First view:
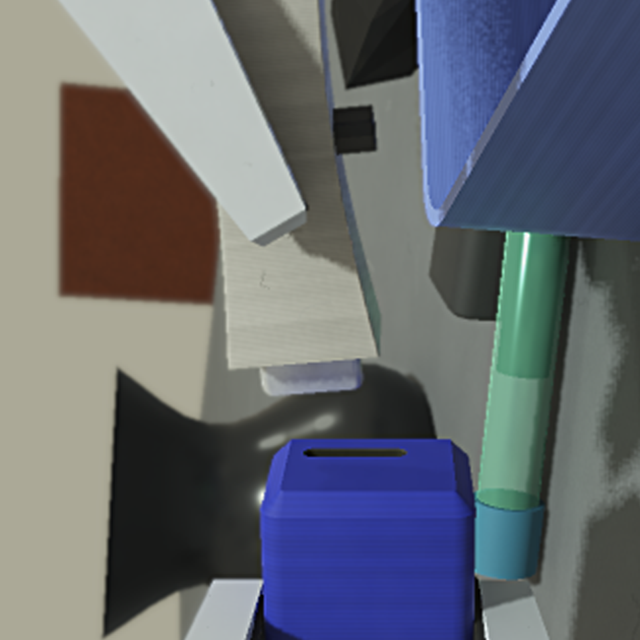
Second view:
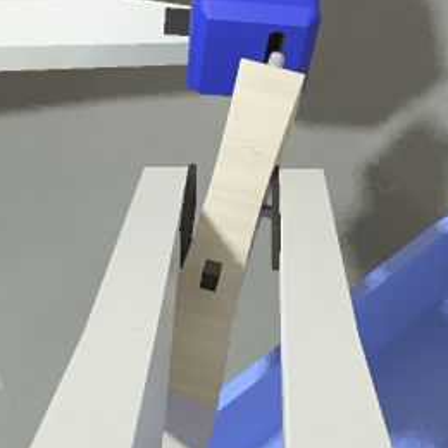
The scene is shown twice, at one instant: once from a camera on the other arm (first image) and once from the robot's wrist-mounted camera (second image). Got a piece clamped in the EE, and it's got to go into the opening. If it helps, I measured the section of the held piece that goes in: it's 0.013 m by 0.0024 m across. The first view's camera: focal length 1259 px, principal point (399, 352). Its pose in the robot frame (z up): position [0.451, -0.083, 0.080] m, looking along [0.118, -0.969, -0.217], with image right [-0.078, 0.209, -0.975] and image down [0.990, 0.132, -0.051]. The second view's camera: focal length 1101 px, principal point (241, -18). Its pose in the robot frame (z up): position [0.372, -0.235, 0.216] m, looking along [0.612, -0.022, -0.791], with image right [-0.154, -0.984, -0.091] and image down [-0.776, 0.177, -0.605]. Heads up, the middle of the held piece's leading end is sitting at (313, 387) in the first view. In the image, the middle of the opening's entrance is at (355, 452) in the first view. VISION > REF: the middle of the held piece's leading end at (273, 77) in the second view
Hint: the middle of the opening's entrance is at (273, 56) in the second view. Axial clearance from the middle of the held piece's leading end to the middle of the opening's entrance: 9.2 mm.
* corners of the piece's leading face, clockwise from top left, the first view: (268, 386), (360, 379), (360, 388), (266, 396)
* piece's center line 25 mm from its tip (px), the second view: (240, 187)
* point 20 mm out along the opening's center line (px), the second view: (273, 147)
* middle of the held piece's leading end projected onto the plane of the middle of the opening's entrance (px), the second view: (272, 37)
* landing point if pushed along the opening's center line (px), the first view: (315, 454)

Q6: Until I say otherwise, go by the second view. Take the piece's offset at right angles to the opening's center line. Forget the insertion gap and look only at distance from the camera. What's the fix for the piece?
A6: Move it away from the camera.

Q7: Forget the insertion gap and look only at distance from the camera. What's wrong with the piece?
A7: Too close to the camera.

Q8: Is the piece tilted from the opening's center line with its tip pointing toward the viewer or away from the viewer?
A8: away

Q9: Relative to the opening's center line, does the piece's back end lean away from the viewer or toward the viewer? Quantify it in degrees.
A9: 7° toward

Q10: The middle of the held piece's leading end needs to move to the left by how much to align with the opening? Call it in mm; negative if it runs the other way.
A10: 0

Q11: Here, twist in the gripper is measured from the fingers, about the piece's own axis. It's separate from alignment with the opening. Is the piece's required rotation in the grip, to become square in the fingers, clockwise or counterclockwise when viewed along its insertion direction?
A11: Counterclockwise

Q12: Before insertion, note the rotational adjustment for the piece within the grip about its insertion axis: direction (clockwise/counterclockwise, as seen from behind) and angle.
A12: Counterclockwise, 8°

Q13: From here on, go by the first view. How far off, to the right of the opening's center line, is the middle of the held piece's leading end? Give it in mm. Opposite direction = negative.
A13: -5

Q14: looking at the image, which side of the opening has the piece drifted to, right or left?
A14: left
